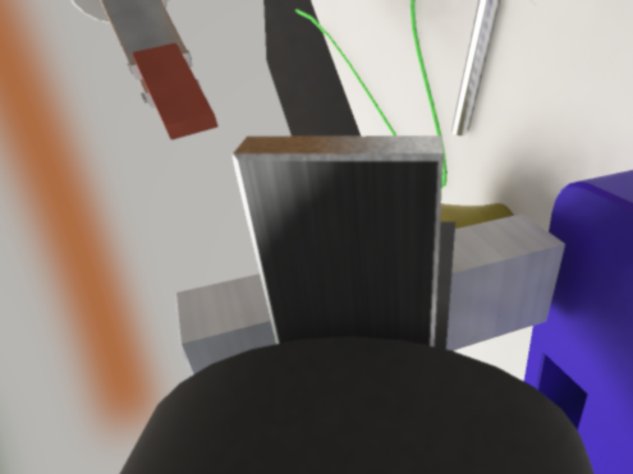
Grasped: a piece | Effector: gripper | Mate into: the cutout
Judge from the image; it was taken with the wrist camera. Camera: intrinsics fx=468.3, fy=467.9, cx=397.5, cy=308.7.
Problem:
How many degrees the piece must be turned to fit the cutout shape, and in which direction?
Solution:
3.3° counterclockwise
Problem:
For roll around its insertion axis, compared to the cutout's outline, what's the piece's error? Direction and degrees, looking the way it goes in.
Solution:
Clockwise 3.3°
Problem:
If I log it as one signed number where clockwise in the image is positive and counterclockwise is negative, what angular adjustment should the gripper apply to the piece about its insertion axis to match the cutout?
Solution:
-3.3°
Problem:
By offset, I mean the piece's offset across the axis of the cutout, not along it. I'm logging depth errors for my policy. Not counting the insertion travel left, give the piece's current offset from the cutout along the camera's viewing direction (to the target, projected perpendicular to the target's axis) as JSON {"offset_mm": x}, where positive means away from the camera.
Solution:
{"offset_mm": -21.4}
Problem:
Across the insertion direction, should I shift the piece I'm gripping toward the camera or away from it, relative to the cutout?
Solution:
I should shift it away from the camera.
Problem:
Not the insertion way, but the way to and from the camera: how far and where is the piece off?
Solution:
21.4 mm too close to the camera
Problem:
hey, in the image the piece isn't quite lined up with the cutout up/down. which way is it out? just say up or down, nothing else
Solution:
up
